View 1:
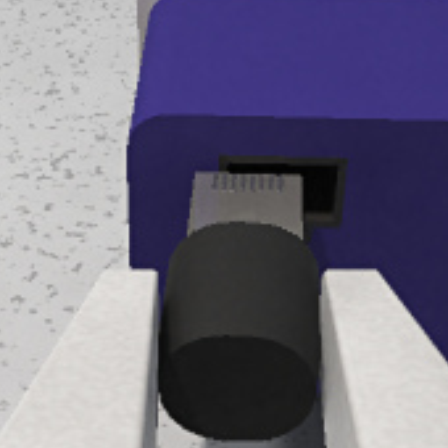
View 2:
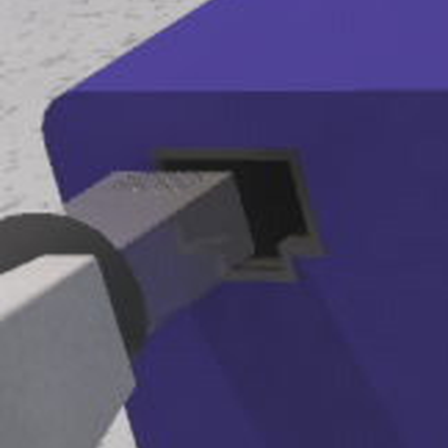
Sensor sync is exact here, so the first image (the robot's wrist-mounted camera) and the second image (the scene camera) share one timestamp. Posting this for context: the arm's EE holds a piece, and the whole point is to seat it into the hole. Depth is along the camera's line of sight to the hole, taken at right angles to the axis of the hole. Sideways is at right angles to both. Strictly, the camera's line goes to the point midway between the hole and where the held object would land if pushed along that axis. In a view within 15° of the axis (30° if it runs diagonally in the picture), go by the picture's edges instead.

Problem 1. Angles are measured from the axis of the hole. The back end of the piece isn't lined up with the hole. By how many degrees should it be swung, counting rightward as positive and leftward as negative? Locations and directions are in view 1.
+2°
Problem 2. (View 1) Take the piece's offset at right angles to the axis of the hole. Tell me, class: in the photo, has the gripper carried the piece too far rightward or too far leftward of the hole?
It has carried it too far leftward.
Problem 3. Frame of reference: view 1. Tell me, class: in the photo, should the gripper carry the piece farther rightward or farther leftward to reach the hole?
It should carry it farther rightward.
